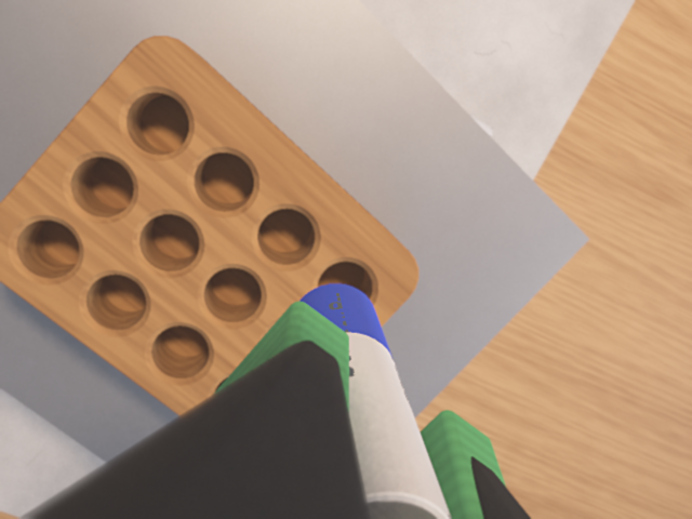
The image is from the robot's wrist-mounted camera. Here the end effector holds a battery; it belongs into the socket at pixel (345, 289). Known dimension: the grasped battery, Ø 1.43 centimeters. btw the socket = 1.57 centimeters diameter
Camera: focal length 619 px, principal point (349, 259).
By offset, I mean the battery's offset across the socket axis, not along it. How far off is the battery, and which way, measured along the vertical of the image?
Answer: 13.4 mm toward the top
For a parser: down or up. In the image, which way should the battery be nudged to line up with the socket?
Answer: down
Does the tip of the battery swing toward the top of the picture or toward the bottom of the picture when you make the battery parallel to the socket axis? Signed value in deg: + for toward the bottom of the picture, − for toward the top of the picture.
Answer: 7
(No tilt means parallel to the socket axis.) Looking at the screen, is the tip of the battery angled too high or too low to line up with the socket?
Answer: Too high
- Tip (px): (333, 322)
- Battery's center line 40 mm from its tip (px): (366, 485)
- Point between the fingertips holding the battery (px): (349, 423)
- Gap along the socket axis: 67.8 mm
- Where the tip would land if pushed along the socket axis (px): (311, 243)
